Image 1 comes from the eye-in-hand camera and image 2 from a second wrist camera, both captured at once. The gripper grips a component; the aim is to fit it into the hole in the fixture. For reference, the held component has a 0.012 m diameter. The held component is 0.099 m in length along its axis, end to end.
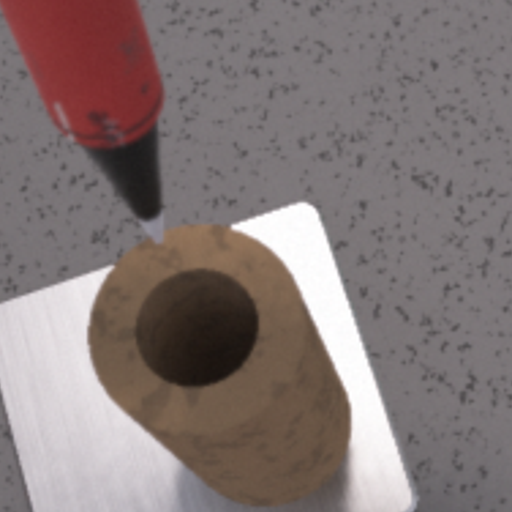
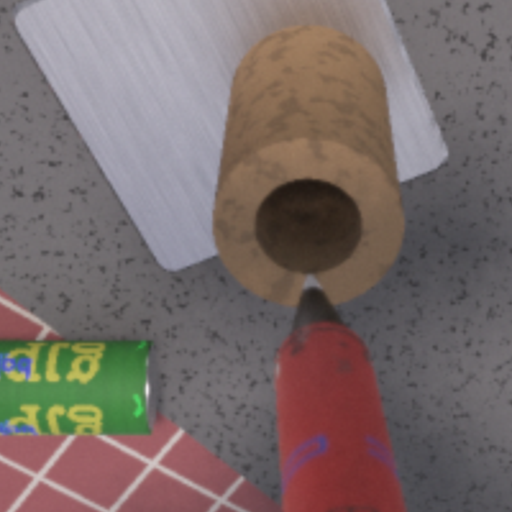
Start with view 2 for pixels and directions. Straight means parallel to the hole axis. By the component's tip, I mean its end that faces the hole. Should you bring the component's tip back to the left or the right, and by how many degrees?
The right, 3°
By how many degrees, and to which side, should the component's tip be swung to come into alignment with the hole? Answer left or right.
3 degrees, right
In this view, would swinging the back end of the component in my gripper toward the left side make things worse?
No
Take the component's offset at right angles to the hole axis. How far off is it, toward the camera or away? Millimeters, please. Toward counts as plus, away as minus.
+3.8 mm
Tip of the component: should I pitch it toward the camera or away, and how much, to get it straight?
Toward, 8°
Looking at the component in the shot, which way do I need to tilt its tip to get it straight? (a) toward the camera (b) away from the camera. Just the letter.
a
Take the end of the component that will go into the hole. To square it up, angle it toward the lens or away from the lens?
Toward the lens
